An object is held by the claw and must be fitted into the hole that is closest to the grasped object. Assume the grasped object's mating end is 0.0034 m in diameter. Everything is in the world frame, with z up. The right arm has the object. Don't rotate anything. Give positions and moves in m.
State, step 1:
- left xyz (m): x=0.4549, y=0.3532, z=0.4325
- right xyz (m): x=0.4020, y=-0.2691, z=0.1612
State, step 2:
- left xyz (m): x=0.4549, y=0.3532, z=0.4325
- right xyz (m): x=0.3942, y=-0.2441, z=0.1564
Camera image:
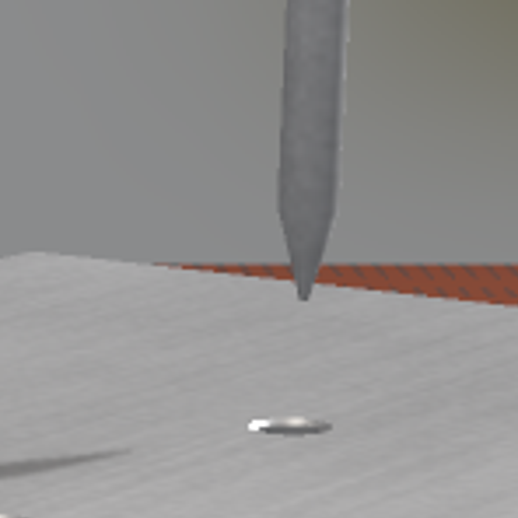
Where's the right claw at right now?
x=0.3942, y=-0.2441, z=0.1564
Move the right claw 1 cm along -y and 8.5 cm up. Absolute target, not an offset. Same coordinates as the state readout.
x=0.3942, y=-0.2541, z=0.2414
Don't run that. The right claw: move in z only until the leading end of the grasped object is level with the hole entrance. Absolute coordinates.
x=0.3942, y=-0.2441, z=0.1495
